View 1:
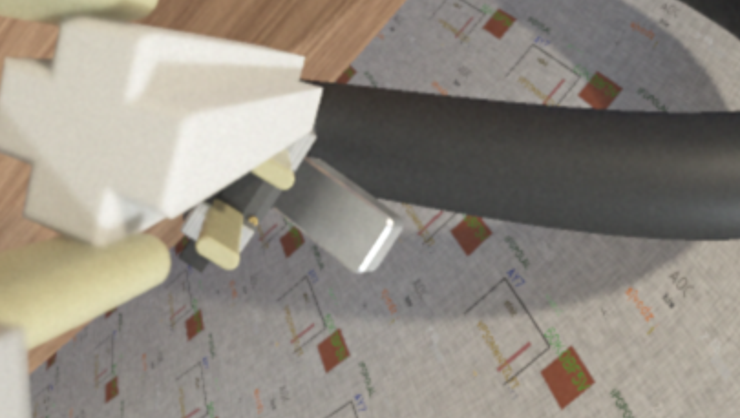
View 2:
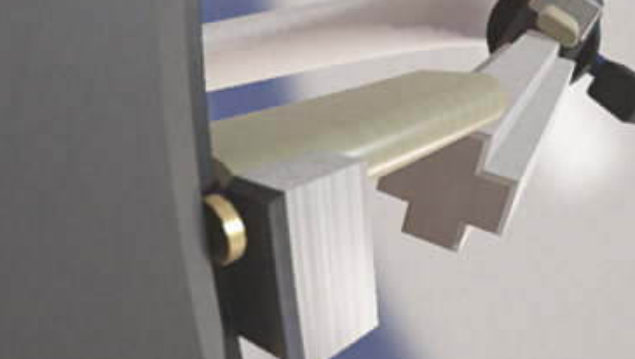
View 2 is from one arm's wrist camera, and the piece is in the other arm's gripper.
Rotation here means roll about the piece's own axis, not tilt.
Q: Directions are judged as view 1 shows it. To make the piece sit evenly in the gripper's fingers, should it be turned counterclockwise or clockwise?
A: Counterclockwise
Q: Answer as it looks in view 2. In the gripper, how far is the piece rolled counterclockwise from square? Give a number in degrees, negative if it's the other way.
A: 18.5
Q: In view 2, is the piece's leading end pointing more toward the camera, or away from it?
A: Toward
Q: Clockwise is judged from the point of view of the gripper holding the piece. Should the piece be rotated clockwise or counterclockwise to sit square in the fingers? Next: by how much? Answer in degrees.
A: 18.5° counterclockwise
